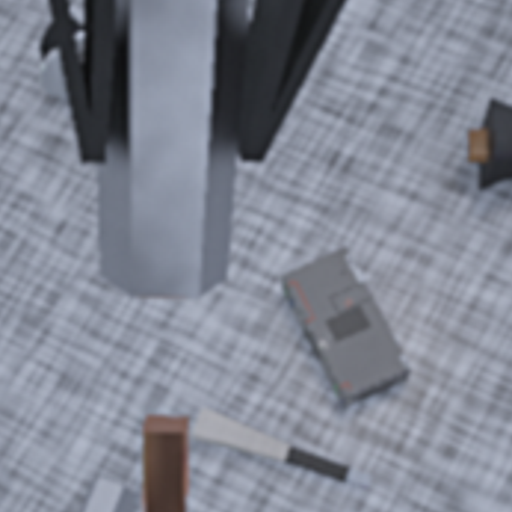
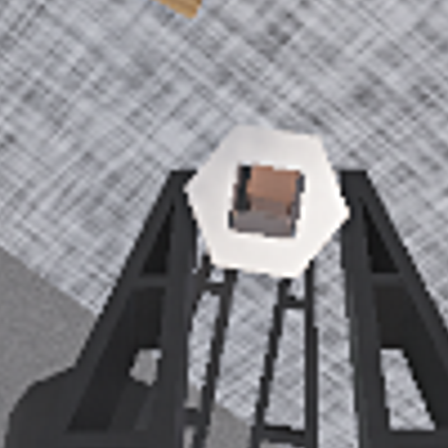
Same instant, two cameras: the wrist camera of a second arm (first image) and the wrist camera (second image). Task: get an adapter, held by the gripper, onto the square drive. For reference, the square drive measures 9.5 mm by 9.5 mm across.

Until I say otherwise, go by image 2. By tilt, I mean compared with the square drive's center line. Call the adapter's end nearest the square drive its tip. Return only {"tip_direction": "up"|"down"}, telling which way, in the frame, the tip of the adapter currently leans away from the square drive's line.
{"tip_direction": "up"}
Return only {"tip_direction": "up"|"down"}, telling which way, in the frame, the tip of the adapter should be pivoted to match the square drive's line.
{"tip_direction": "down"}
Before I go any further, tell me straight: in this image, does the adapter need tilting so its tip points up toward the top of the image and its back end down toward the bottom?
No
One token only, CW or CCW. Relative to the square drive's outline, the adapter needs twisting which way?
CW
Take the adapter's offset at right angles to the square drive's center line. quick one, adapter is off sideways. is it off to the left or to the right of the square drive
to the left
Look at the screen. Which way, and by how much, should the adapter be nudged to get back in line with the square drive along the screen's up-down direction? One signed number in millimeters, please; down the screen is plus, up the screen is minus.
-4.7 mm
